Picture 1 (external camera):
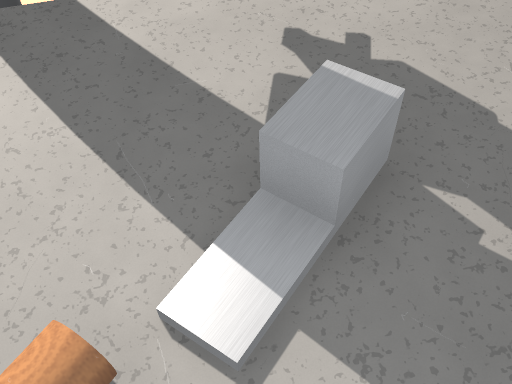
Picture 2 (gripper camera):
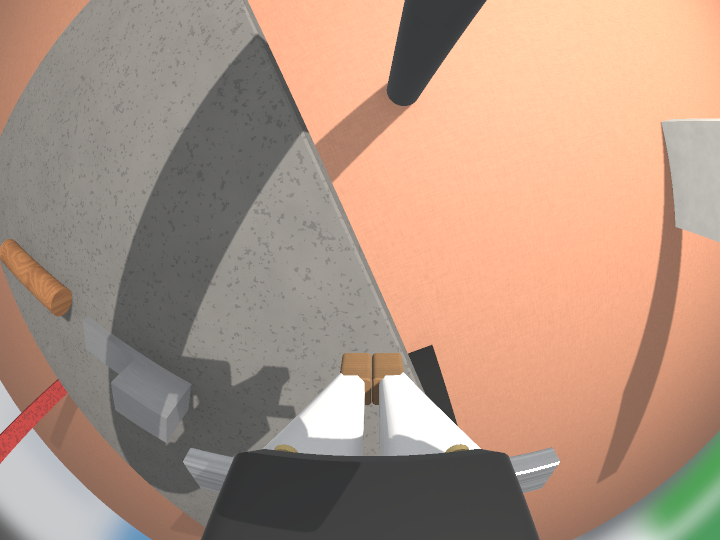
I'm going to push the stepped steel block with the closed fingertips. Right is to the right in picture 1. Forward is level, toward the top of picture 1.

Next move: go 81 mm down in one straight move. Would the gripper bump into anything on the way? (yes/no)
no
